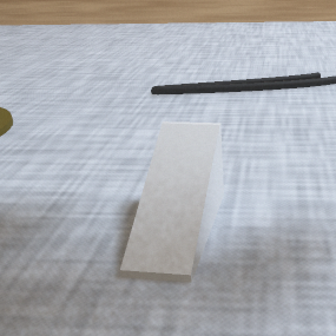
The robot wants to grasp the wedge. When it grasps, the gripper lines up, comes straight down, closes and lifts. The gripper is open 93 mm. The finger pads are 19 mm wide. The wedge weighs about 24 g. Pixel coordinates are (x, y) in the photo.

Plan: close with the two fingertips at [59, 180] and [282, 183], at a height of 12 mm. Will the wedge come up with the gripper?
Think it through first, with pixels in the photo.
Way in: clear.
The fingers overlap it by 21 mm from their tips.
Width at the pads: 25 mm
Once gripped, the pads press on it head-on.
Weight: about 24 g
Center of mass: [182, 194], 10 mm horizontally from the middle of where it's gripped
The pads can hold that.
Answer: Yes
